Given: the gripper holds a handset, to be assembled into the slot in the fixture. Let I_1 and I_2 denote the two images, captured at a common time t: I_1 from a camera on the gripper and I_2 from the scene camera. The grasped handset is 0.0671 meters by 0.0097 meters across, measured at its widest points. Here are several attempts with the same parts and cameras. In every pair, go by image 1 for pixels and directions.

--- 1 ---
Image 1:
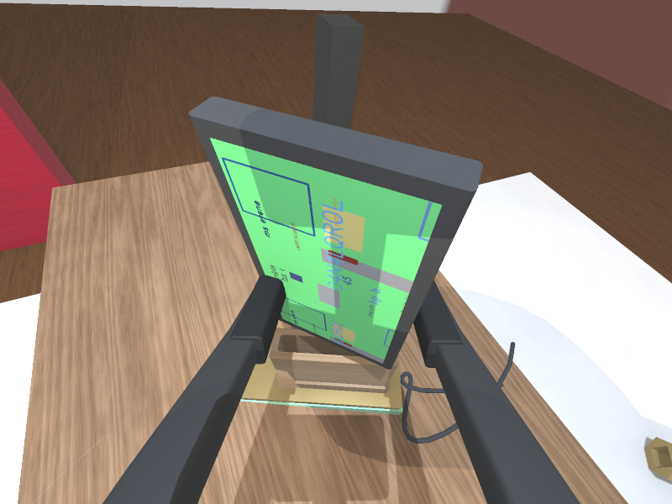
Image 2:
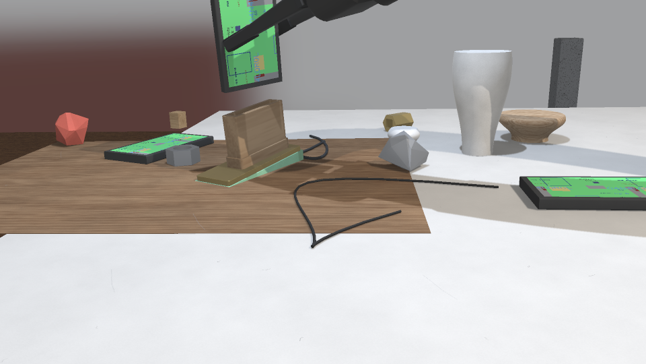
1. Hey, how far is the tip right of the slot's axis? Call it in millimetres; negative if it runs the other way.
-0.1
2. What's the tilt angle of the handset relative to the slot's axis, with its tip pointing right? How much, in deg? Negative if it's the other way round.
2
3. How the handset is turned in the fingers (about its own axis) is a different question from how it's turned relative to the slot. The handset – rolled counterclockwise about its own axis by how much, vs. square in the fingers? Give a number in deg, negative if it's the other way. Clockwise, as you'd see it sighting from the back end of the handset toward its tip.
-23
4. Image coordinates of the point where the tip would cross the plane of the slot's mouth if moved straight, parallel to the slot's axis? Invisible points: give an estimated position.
[334, 350]
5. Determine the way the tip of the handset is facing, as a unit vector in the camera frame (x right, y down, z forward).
[0.01, 0.60, 0.80]

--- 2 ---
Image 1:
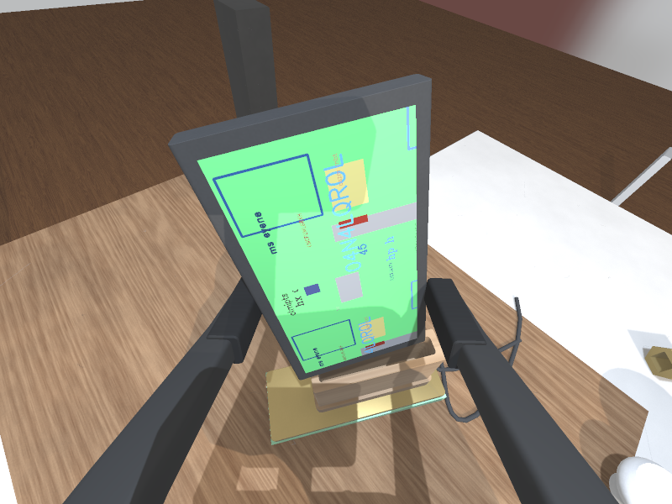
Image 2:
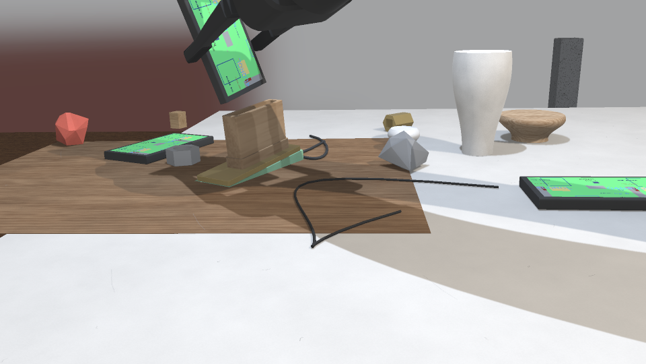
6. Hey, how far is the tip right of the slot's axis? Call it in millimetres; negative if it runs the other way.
-9.1
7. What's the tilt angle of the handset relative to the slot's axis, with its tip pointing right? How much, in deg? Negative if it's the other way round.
12
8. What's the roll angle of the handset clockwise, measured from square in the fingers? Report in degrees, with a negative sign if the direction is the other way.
-15
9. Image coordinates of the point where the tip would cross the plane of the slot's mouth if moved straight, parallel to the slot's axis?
[359, 361]
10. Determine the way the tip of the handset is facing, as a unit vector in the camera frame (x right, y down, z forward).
[0.17, 0.75, 0.64]
